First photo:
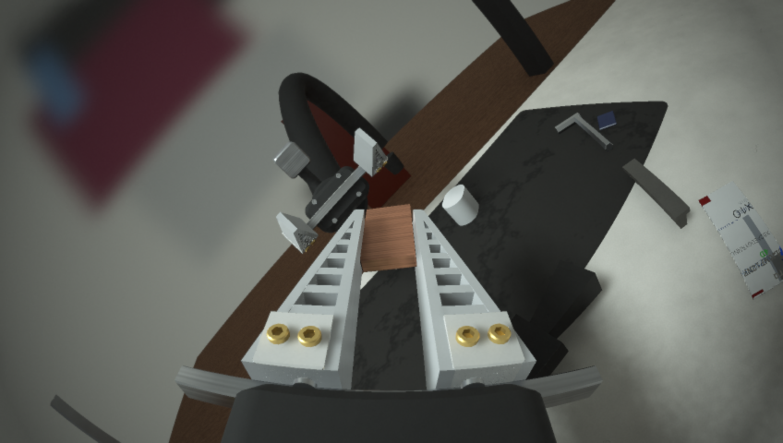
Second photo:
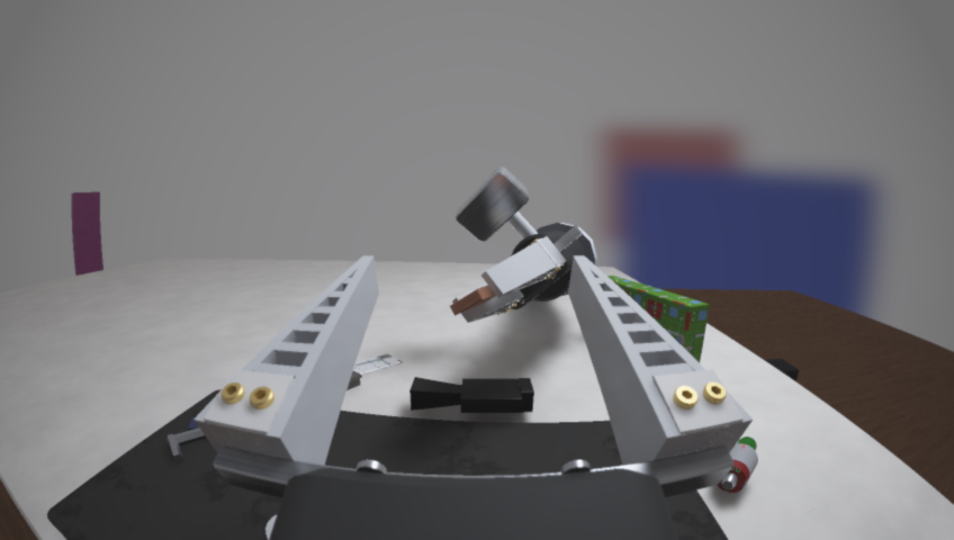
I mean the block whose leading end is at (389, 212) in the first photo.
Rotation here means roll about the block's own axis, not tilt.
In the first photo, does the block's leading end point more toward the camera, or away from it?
Away
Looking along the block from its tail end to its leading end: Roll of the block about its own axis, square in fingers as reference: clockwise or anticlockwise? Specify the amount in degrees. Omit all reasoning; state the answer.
8.7° anticlockwise
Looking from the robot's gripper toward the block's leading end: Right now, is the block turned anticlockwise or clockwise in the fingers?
Anticlockwise
